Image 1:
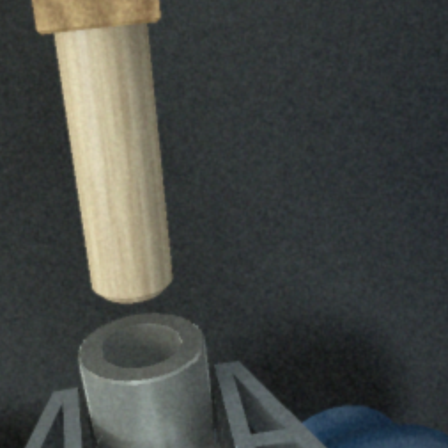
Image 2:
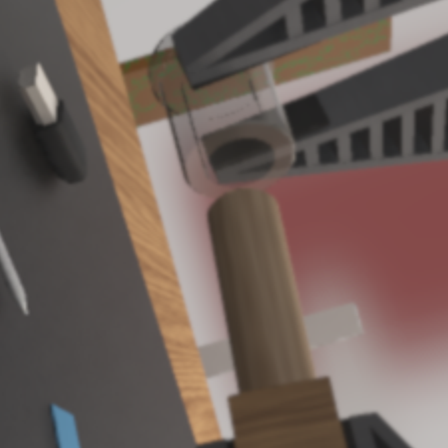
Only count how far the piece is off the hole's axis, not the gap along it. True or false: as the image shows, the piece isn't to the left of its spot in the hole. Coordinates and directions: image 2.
False

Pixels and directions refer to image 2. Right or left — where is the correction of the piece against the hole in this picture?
Right

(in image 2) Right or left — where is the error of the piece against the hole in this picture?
Left

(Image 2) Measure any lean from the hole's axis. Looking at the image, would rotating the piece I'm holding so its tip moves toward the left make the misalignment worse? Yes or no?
No

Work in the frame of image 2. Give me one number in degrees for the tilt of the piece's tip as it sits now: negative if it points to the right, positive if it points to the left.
-4°

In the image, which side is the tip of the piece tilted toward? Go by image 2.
Right

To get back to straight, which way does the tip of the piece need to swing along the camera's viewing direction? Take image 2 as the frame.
Toward the camera

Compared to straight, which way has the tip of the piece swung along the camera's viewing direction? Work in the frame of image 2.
Away from the camera
